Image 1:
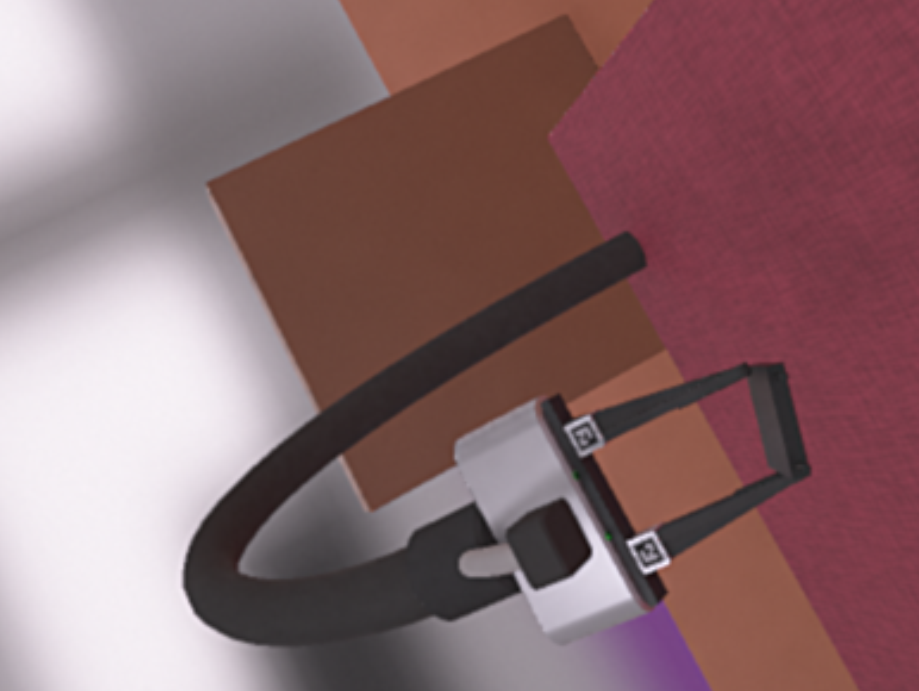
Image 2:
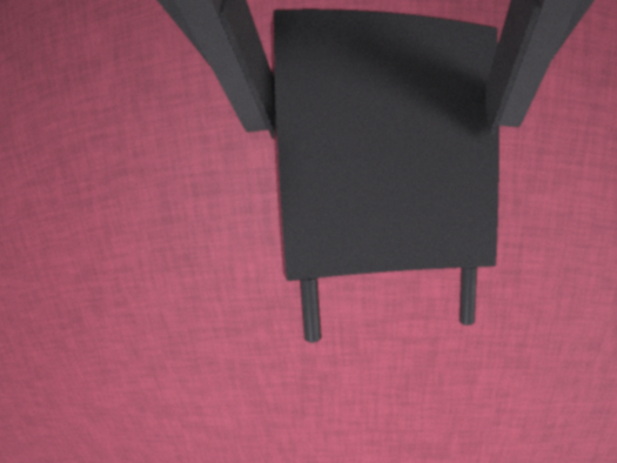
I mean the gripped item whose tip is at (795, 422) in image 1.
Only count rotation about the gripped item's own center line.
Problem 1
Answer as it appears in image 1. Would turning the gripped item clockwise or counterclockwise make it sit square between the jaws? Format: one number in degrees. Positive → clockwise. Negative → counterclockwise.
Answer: -17

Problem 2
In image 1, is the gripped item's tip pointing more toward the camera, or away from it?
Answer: Toward
